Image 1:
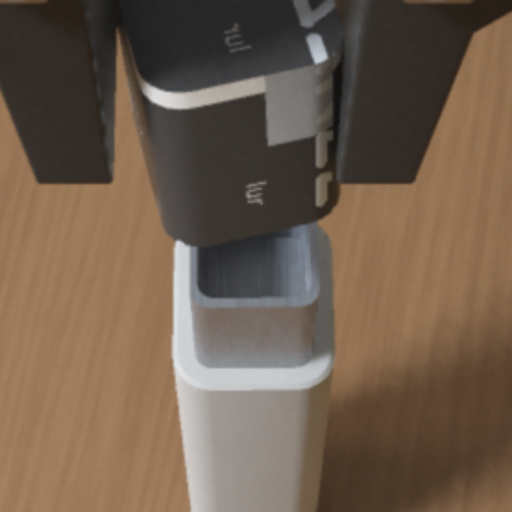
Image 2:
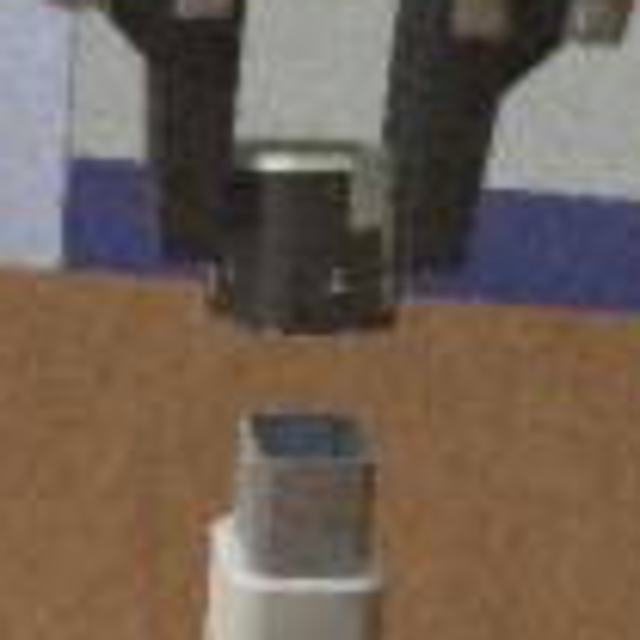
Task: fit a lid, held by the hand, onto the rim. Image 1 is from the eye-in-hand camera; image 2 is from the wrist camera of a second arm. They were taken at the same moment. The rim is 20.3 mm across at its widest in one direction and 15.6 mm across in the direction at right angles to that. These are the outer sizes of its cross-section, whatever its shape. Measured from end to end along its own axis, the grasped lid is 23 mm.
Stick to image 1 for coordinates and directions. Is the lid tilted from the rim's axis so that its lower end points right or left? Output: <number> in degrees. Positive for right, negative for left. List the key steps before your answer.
Lower end at x=234, y=151
20 mm back along its center line: x=222, y=9
If it were straight, that would be at x=231, y=26
The difference has a component of 8.9 px left
At about 10.31 px/mm, that's 8.9 / 10.31 = 0.9 mm
Its back end leans asin(0.9 / 20) = 3° that way, so its lower end points right
Answer: 3
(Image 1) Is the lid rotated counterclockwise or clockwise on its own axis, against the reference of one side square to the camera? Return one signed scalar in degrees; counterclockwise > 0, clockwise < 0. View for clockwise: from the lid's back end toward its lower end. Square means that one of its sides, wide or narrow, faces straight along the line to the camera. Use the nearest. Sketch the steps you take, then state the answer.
Across its lower end, its midline runs from x=147, y=170 to x=320, y=132
Square to the camera, that would run from x=145, y=159 to x=323, y=143
So it's rolled about 10° counterclockwise
Answer: 10
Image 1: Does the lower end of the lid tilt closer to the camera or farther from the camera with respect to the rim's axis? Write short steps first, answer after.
Lower end at x=234, y=151
20 mm back along its center line: x=222, y=9
If it were straight, that would be at x=231, y=26
The difference has a component of 18.6 px farther from the camera
At about 8.38 px/mm, that's 18.6 / 8.38 = 2.2 mm
Its back end leans asin(2.2 / 20) = 6° that way, so its lower end points closer to the camera
Answer: closer
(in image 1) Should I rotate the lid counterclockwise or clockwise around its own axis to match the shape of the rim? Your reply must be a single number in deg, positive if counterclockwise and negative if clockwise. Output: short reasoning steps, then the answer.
Across its lower end, its midline runs from x=147, y=170 to x=320, y=132
Matched to the rim, that would run from x=145, y=155 to x=323, y=147
So it's rolled about 13° counterclockwise
Answer: -13
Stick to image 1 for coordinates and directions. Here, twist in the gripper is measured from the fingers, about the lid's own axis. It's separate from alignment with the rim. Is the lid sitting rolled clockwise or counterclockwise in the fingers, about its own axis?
counterclockwise
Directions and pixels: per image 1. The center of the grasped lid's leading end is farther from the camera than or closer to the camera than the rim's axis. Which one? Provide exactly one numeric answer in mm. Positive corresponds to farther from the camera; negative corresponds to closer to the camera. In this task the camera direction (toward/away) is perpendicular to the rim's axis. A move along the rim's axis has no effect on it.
0.1
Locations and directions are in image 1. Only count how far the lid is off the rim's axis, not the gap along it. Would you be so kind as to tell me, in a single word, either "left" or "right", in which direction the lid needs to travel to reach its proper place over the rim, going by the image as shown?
right
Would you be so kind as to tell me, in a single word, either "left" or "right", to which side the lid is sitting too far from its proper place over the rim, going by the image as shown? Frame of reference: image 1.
left
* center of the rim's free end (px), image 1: x=253, y=233
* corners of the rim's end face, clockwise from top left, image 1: x=190, y=163, x=316, y=161, x=319, y=306, x=188, y=307
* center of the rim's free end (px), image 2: x=307, y=436
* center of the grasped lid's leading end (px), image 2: x=300, y=318
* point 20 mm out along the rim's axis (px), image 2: x=319, y=292
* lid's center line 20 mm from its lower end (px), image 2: x=302, y=166
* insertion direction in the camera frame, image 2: [-0.08, 0.96, 0.26]
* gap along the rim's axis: 16.3 mm
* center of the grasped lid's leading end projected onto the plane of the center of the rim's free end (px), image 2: x=291, y=436
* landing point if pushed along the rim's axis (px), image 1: x=236, y=232
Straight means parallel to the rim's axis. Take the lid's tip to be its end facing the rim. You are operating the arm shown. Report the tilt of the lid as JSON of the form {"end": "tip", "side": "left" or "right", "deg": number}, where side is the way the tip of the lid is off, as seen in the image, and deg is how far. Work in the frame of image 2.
{"end": "tip", "side": "right", "deg": 4}
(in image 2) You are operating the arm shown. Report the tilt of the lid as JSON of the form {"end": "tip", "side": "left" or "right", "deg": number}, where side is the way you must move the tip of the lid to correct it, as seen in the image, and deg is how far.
{"end": "tip", "side": "left", "deg": 4}
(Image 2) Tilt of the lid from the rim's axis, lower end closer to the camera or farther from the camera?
closer
